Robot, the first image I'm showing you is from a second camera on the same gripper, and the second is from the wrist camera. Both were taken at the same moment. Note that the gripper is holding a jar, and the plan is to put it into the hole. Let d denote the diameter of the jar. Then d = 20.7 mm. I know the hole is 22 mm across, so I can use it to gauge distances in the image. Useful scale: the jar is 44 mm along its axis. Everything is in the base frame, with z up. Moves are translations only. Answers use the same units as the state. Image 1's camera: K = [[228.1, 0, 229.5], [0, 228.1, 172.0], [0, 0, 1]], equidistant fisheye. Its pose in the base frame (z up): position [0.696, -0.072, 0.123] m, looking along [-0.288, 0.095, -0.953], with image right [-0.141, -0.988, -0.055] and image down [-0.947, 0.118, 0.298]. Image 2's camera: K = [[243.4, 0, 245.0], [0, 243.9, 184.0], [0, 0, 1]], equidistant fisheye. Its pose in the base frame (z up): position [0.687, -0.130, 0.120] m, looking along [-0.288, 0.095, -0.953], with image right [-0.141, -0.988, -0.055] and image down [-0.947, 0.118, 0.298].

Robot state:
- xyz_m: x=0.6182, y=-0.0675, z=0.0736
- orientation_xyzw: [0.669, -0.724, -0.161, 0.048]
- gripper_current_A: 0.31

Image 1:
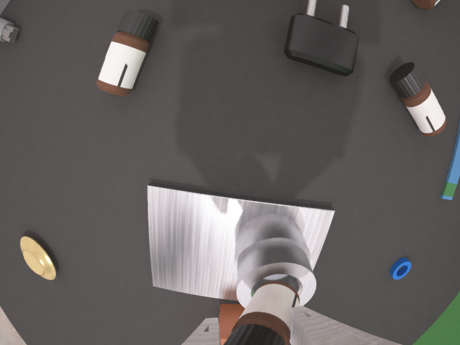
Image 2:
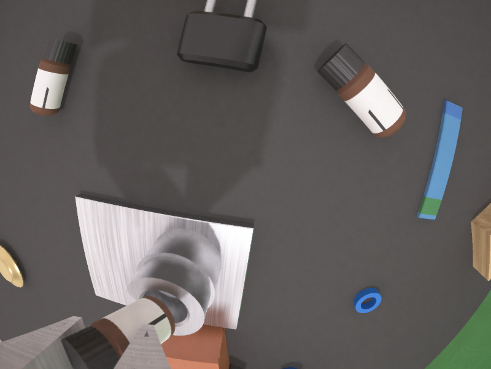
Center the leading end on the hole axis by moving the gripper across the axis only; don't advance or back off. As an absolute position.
x=0.6172, y=-0.0676, z=0.0736
